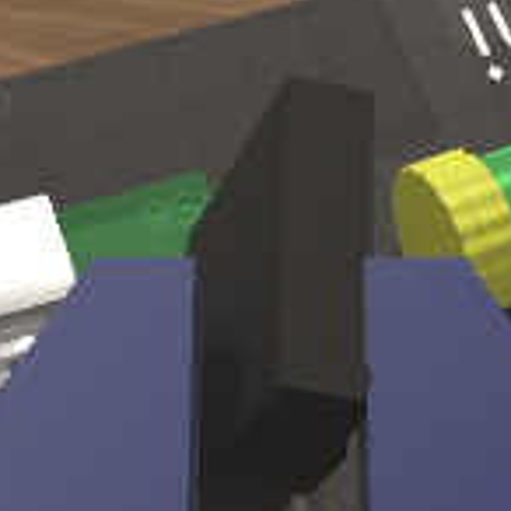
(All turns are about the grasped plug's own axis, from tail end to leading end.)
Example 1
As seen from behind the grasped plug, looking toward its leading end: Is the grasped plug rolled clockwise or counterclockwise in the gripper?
clockwise
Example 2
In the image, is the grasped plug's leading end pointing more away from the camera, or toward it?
away
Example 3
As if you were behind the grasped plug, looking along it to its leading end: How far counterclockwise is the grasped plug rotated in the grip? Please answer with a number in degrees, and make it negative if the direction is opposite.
-19
